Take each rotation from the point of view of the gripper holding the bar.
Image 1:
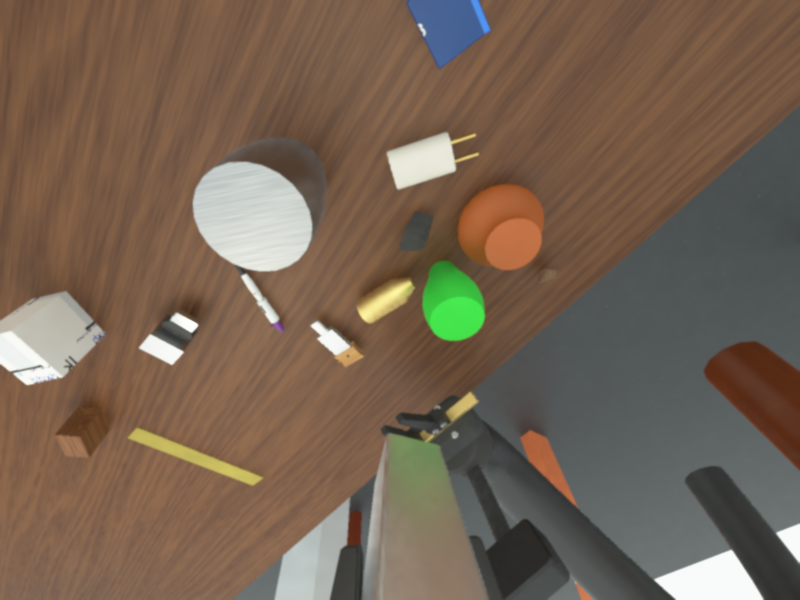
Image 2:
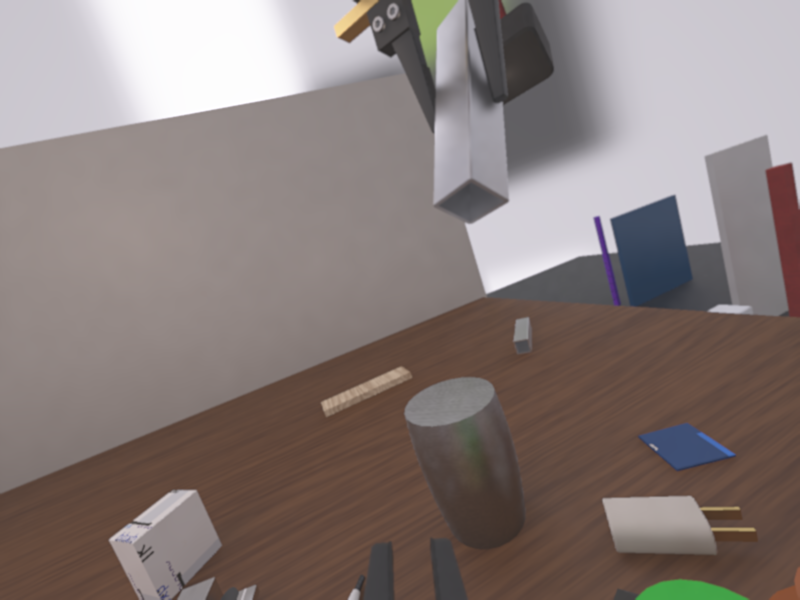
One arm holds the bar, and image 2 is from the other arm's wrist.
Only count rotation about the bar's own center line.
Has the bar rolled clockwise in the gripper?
Yes
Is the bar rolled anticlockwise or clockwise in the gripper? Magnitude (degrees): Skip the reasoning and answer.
Clockwise, 17.6°
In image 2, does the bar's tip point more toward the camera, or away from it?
Toward
